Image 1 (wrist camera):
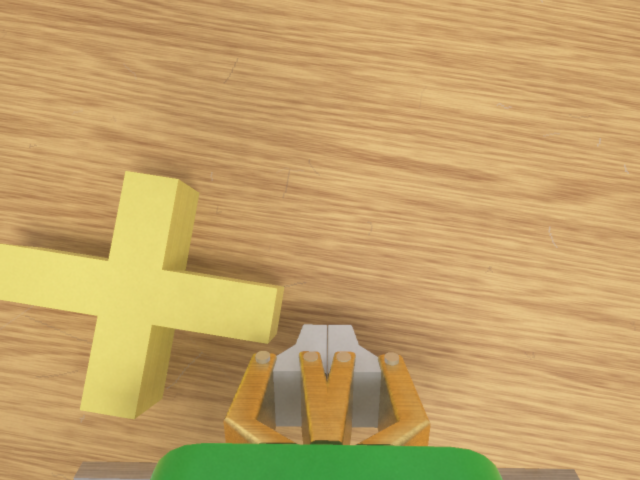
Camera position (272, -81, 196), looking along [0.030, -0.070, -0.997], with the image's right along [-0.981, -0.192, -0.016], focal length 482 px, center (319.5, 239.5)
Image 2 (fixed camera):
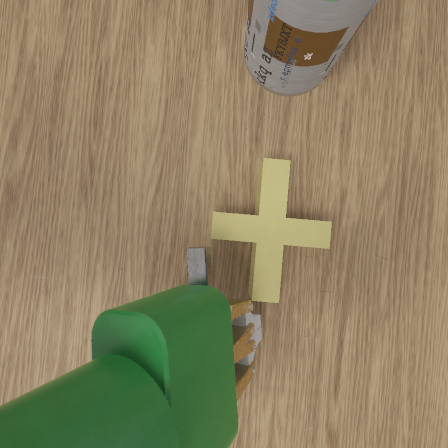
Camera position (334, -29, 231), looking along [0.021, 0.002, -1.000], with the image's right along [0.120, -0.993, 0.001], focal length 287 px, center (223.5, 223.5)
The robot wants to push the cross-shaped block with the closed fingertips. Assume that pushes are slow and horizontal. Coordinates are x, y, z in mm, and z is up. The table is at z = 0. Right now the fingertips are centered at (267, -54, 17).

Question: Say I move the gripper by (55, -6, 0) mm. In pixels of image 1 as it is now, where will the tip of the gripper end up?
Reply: (184, 304)

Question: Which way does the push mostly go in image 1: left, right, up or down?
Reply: left

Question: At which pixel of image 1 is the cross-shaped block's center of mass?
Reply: (145, 291)

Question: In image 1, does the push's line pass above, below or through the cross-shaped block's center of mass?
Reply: Through it

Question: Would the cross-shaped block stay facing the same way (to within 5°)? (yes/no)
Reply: yes

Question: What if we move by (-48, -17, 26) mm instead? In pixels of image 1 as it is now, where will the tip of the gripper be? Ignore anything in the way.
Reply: (487, 339)
